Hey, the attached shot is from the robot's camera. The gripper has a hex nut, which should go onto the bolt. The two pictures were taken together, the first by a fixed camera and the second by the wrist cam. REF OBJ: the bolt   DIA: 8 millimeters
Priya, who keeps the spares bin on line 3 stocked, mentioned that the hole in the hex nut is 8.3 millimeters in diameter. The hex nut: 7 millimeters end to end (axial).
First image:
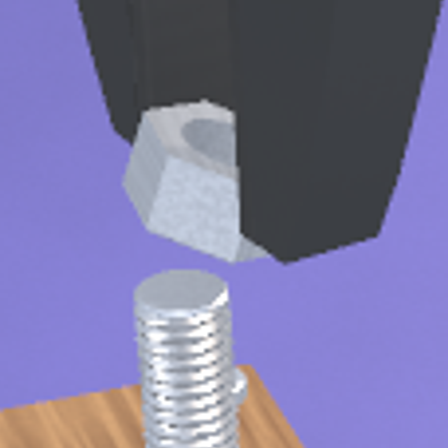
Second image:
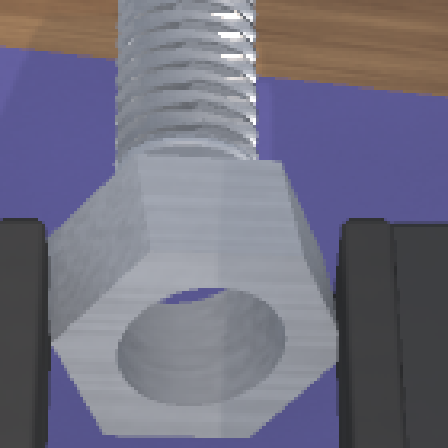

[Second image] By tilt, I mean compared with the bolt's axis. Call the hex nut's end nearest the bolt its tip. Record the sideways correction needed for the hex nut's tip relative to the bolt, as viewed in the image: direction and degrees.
Right, 8°
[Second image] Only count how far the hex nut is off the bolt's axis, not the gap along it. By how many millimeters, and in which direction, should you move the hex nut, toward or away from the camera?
2.8 mm away from the camera
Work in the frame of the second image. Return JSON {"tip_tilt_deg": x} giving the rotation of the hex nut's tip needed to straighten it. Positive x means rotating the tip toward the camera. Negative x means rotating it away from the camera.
{"tip_tilt_deg": 18}
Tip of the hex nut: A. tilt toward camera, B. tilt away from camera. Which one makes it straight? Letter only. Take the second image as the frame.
A
